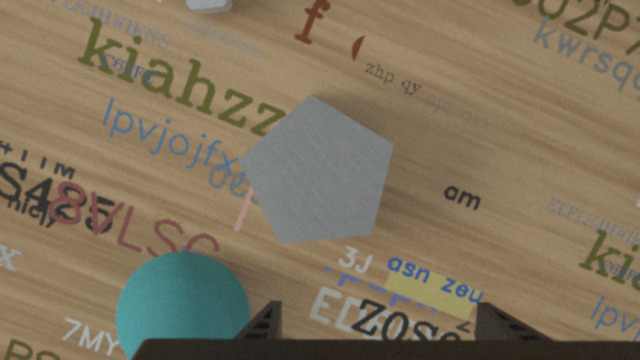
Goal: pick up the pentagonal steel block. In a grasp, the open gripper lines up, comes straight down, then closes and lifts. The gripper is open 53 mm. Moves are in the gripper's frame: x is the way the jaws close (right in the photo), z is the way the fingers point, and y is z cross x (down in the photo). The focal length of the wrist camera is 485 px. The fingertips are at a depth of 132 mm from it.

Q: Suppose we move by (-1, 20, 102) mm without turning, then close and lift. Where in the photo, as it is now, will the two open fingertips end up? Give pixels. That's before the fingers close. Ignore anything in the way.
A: (290, 258) and (398, 259)

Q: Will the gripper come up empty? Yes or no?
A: Yes

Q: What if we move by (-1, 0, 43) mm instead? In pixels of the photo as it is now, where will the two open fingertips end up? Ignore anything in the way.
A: (285, 261) and (432, 263)
